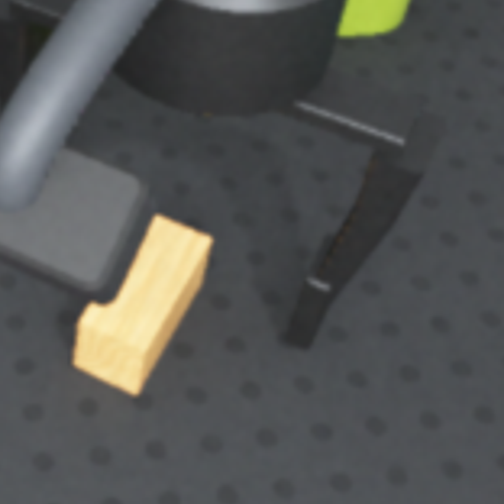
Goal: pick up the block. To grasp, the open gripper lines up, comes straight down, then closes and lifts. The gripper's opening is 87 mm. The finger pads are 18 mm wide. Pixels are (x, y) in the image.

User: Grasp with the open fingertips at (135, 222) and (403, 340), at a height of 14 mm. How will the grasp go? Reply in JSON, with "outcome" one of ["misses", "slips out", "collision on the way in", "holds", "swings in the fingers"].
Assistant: {"outcome": "slips out"}
